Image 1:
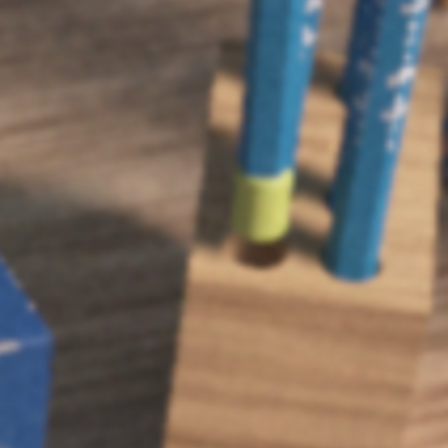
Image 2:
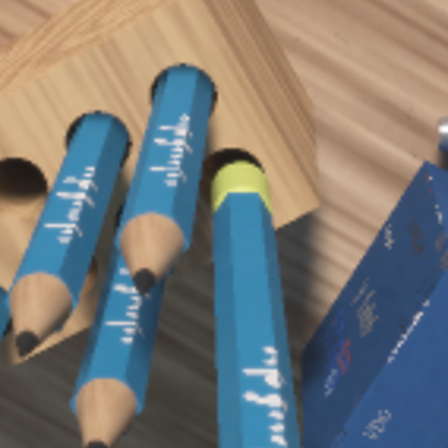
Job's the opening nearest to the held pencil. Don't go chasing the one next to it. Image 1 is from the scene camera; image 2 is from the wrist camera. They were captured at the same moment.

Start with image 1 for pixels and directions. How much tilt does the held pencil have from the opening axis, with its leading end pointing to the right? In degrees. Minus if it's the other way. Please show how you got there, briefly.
Leading end at (259, 226)
30 mm back along its center line: (271, 85)
If it were straight, that would be at (281, 84)
The difference has a component of 10.2 px to the left
At about 5.98 px/mm, that's 10.2 / 5.98 = 1.7 mm
Its rear end leans asin(1.7 / 30) = 3° that way, so its leading end points to the right
Answer: +3

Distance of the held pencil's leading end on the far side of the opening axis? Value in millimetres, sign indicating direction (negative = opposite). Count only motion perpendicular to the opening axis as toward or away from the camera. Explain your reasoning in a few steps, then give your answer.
Image 1: leading end at (259, 226), opening at (256, 249)
Image 2: leading end at (240, 187), opening at (231, 180)
Let g be the gap along the axis, d the offset away from image 1's camera, and s the offset to the right in image 1
s ≈ -0.2 mm
In image 1 it looks 3.9 mm out along the axis: 0.79 g + 0.62 d = 3.9
In image 2 it looks 1.5 mm across the axis (right is positive): -0.84 d - 0.54 s = 1.5
Solving: g = 6.2 mm, d = -1.7 mm
Answer: -1.7
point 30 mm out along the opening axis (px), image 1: (279, 109)
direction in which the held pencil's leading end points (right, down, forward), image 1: [-0.05, 0.67, 0.74]
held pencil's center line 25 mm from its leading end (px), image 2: (244, 242)
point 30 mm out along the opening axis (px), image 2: (226, 237)
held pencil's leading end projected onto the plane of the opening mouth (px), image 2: (241, 176)
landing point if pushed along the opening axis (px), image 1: (254, 255)
